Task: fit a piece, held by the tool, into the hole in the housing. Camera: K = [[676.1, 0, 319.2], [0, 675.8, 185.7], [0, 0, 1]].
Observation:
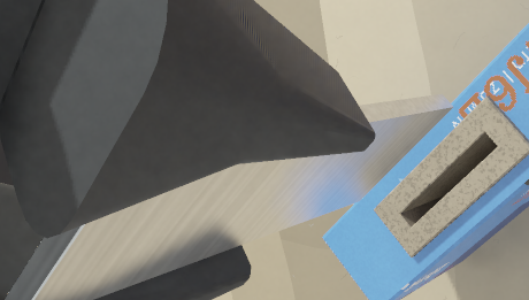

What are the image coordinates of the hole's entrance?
(445, 182)
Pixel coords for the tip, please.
(398, 150)
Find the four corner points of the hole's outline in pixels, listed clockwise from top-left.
(399, 213), (484, 132), (497, 146), (410, 227)
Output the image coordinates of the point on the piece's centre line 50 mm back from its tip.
(251, 190)
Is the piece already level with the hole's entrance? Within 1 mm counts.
No
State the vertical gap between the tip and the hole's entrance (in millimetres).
23.8 mm
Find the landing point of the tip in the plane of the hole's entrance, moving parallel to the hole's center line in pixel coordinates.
(447, 137)
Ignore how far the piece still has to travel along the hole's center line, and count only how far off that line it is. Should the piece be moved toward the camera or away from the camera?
away from the camera
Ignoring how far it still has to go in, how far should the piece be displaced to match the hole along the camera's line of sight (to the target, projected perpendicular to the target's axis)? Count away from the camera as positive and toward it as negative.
+4.3 mm
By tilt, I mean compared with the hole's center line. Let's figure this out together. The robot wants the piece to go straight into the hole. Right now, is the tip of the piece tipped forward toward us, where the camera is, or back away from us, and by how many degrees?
Back away from us, 2.9 degrees.
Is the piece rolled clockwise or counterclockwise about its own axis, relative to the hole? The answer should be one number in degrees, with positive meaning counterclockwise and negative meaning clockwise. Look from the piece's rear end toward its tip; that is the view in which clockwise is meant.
-0.2
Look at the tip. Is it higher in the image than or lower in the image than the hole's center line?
Higher
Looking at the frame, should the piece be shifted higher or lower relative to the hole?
Lower
